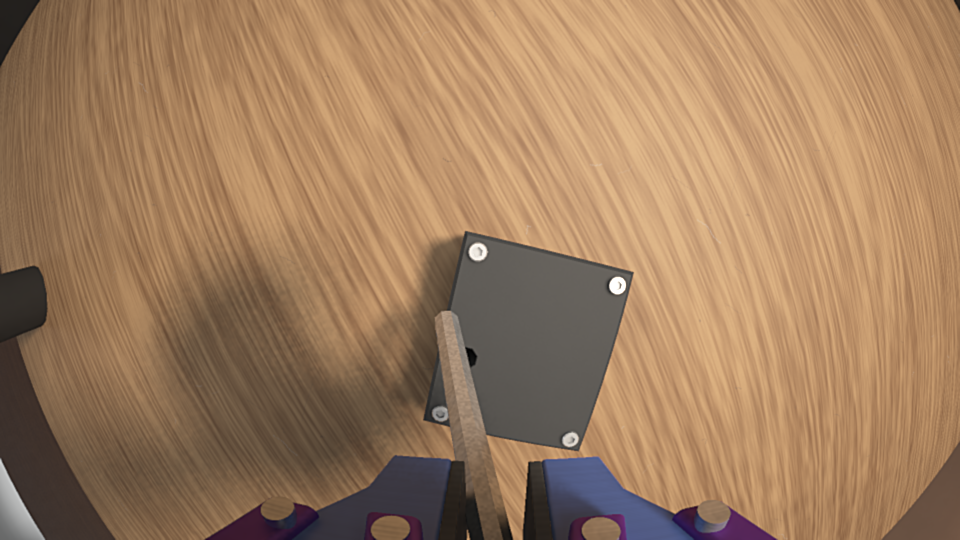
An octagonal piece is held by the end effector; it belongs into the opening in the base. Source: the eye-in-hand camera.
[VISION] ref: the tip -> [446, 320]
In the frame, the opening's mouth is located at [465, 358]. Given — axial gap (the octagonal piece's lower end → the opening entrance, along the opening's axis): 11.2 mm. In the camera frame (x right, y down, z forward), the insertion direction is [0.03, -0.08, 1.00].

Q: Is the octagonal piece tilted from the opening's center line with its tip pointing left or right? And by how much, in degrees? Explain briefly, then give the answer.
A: Tip at [446, 320]
50 mm back along its center line: [474, 463]
If it were straight, that would be at [410, 383]
The difference has a component of 58.1 px right
At about 5.78 px/mm, that's 58.1 / 5.78 = 10.1 mm
Its back end leans asin(10.1 / 50) = 12° that way, so its tip points left
=> left, 12°
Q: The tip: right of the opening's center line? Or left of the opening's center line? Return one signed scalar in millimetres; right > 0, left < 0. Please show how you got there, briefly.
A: Tip at [446, 320], opening at [465, 358]
Gap along the axis ≈ 11.2 mm
Pushed straight in, it lands at [450, 313]
Its miss has a component of 14.3 px left
Scale that way ≈ 3.14 px/mm
Offset = 14.3 / 3.14 = 4.6 mm
=> -4.6
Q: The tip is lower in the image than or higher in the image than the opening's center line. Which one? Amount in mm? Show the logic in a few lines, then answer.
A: Tip at [446, 320], opening at [465, 358]
Gap along the axis ≈ 11.2 mm
Pushed straight in, it lands at [450, 313]
Its miss has a component of 44.4 px up in the image
Scale that way ≈ 3.05 px/mm
Offset = 44.4 / 3.05 = 14.6 mm
=> higher, 14.6 mm
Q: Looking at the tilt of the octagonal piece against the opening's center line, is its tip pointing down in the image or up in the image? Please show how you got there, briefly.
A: Tip at [446, 320]
50 mm back along its center line: [474, 463]
If it were straight, that would be at [410, 383]
The difference has a component of 89.1 px down in the image
At about 5.04 px/mm, that's 89.1 / 5.04 = 17.7 mm
Its back end leans asin(17.7 / 50) = 21° that way, so its tip points up in the image
=> up
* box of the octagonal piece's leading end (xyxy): [434, 310, 457, 330]
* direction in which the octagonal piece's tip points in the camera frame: [-0.17, -0.43, 0.89]
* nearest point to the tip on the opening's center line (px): [462, 369]
